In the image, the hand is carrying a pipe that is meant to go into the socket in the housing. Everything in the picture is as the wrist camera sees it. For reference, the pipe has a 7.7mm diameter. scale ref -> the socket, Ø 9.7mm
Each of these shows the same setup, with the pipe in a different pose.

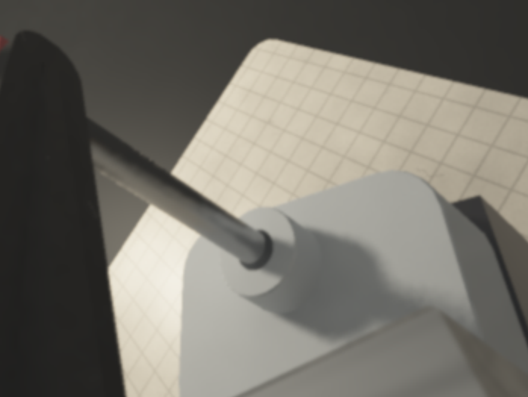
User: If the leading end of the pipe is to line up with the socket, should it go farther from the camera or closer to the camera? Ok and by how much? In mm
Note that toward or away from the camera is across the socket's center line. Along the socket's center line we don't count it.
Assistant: 0.0 mm
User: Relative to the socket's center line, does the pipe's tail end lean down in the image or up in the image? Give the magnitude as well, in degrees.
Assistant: 0°
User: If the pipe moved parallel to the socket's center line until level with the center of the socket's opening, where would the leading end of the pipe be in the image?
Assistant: [255, 249]

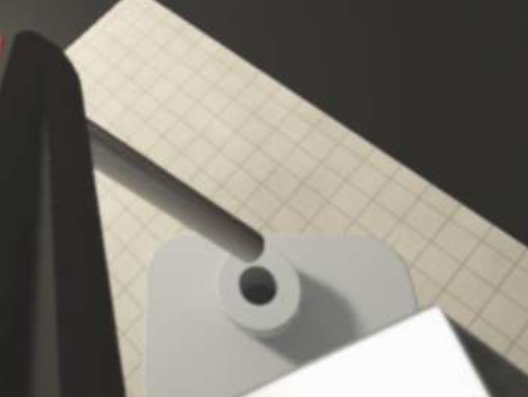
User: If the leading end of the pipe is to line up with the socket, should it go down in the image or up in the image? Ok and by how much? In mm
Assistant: Down, 3.5 mm
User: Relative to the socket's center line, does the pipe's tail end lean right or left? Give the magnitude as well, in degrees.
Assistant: Left, 32°
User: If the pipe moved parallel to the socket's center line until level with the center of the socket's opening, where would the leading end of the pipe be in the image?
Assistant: [255, 271]

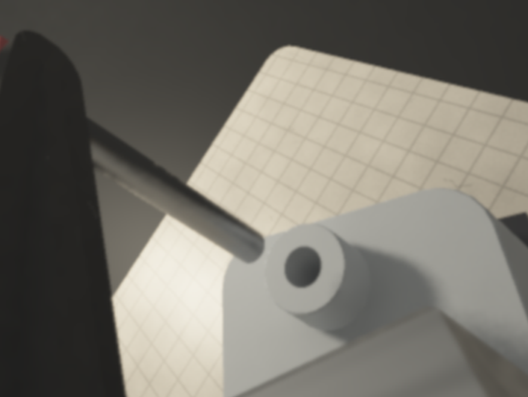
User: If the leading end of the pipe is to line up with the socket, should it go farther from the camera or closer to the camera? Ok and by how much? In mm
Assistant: Closer, 4.7 mm
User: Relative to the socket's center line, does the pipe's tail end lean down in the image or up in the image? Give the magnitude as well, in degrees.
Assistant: 0°
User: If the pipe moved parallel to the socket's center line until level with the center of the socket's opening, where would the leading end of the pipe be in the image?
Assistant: [282, 266]

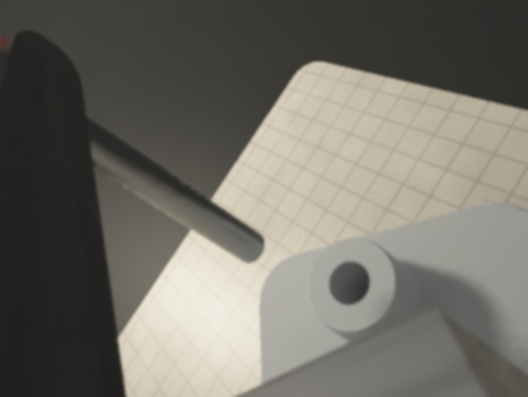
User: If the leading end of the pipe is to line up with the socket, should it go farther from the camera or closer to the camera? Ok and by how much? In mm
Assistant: Closer, 12.6 mm
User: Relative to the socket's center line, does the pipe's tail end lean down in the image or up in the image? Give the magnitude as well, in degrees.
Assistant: Down, 1°
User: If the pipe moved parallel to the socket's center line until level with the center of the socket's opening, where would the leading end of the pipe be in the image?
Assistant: [294, 277]

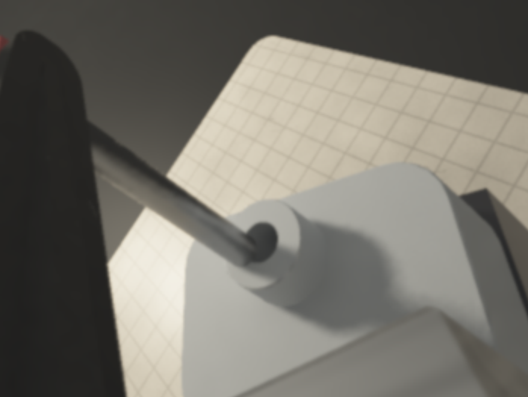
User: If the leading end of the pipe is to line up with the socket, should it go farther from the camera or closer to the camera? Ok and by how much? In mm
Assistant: Closer, 2.8 mm
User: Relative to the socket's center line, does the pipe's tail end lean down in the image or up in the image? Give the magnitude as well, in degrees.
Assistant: Up, 1°
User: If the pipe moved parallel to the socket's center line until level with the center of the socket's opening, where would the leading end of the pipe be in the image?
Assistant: [243, 251]
